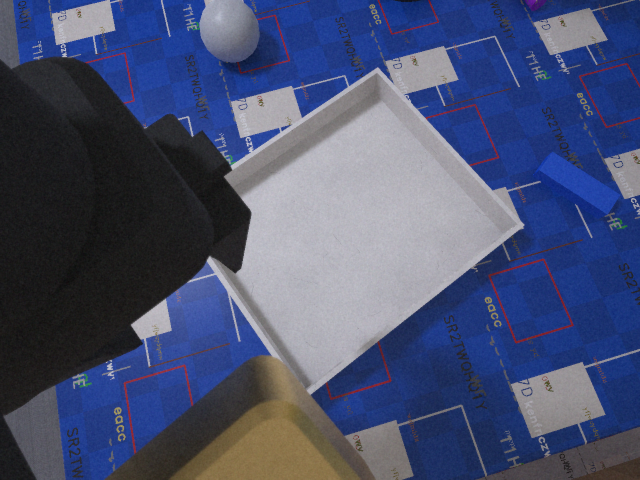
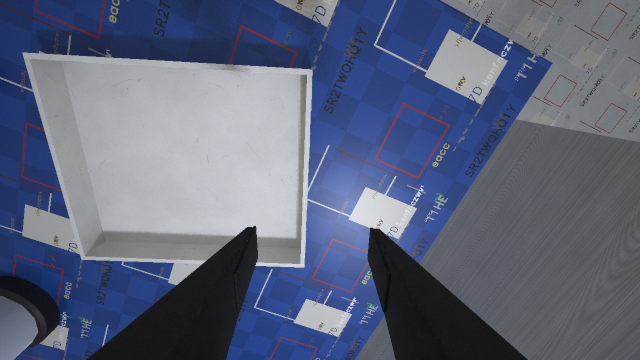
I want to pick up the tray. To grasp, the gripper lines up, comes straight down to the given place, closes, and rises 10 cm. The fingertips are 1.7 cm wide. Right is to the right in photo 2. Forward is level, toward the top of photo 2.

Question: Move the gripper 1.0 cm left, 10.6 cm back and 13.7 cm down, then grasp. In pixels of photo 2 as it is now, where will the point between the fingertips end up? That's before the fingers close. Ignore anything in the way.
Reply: (306, 257)

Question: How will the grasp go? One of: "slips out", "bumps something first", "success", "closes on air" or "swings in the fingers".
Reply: bumps something first

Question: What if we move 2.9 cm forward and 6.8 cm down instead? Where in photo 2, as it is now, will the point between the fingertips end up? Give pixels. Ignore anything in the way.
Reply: (313, 148)

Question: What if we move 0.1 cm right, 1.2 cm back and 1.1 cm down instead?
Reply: (315, 251)

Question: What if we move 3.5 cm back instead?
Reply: (313, 301)

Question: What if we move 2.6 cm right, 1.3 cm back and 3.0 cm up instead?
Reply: (382, 313)
